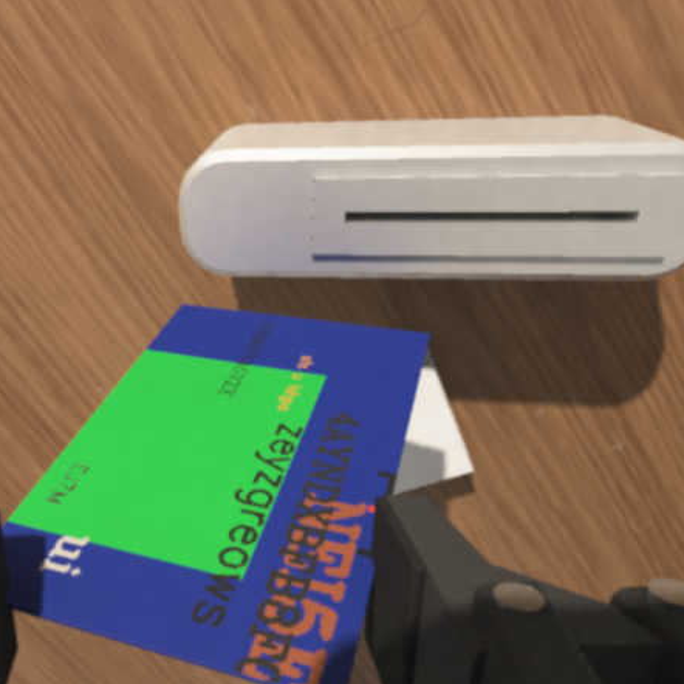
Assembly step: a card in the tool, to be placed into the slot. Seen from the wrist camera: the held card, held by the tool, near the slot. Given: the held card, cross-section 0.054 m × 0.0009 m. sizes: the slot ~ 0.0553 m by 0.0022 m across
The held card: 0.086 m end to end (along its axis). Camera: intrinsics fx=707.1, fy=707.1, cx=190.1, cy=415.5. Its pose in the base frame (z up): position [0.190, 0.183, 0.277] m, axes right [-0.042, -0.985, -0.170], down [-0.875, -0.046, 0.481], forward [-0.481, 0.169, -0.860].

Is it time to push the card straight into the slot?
No. Tilt the card's rear end 14° right and 4° closer to the camera, pivoting on its tip. Move the card 40.6 mm right and 8.4 mm closer to the camera. Then push it straight in.

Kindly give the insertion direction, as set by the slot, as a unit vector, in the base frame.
[0.00, 0.00, -1.00]

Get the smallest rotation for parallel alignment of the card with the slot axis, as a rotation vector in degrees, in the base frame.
[12, 8, 0]

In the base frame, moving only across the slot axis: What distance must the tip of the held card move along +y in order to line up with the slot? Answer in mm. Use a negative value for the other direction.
-36.2

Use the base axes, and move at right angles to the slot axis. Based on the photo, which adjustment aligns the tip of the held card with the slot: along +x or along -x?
+x
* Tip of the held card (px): (299, 319)
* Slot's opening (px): (486, 217)
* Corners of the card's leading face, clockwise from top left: (188, 304), (423, 332), (422, 336), (188, 307)
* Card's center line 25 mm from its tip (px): (266, 382)
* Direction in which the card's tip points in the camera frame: [0.36, -0.57, 0.73]
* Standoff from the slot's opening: 5.7 mm
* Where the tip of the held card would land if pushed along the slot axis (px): (300, 310)
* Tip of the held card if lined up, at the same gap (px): (492, 224)
